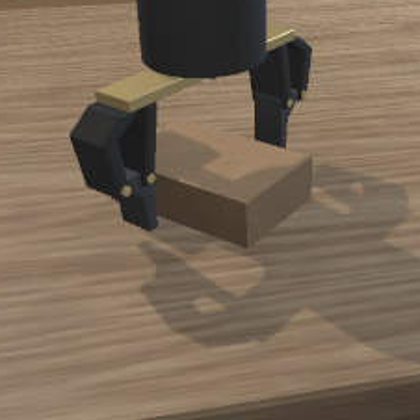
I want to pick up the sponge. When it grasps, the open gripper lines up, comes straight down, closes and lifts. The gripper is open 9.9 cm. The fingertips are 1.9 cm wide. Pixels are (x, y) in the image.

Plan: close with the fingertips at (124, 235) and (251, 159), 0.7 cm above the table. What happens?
It's held firmly, and lifts cleanly.
